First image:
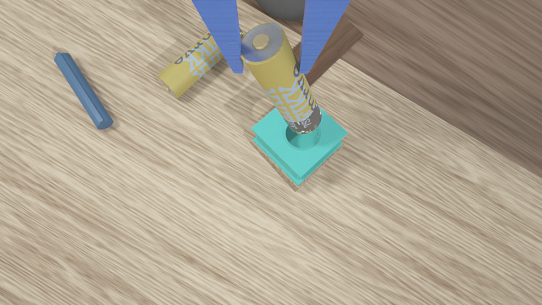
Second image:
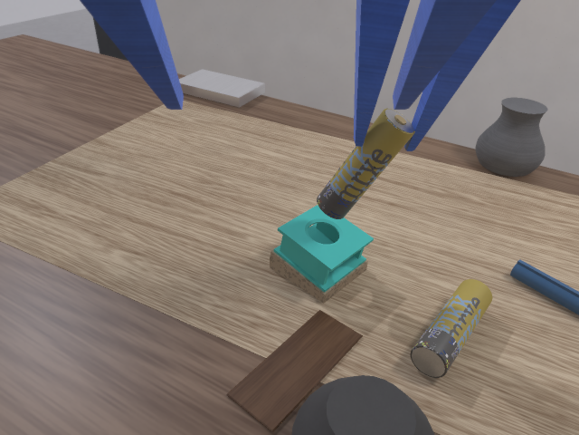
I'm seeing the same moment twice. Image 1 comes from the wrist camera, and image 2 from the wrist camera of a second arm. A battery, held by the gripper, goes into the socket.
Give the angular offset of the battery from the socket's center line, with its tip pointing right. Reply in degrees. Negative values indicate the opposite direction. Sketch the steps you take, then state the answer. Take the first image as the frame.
Tip at [304, 118]
50 mm back along its center line: [277, 70]
If it were straight, that would be at [314, 70]
The difference has a component of 36.9 px left
At about 2.16 px/mm, that's 36.9 / 2.16 = 17.1 mm
Its rear end leans asin(17.1 / 50) = 20° that way, so its tip points right
Answer: 20
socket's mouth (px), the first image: [301, 132]
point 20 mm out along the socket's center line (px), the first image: [304, 119]
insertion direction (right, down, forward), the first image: [0.00, 0.34, 0.94]
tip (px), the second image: [330, 207]
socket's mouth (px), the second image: [323, 231]
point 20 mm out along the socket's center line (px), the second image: [330, 208]
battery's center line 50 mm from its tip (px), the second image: [377, 148]
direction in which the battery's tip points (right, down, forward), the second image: [-0.48, 0.64, 0.60]
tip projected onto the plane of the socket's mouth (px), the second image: [324, 231]
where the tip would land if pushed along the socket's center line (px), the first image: [301, 132]

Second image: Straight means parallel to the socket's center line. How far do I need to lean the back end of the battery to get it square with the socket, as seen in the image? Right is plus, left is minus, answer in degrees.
-20°

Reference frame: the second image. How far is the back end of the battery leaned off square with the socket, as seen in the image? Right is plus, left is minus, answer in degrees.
20°
